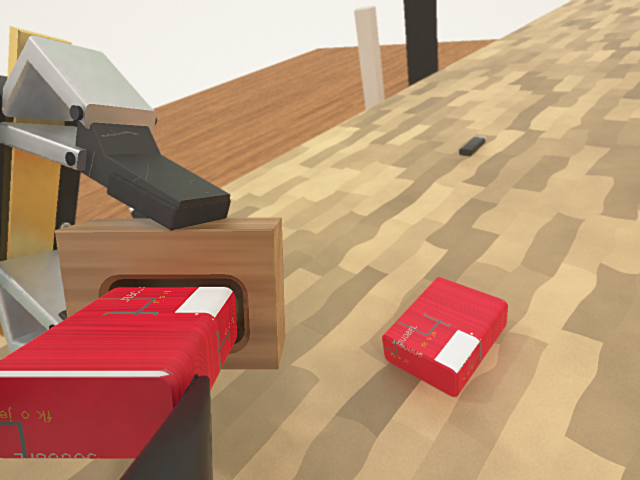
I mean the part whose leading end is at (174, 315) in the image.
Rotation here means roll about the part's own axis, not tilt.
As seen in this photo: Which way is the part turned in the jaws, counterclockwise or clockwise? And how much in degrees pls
0°
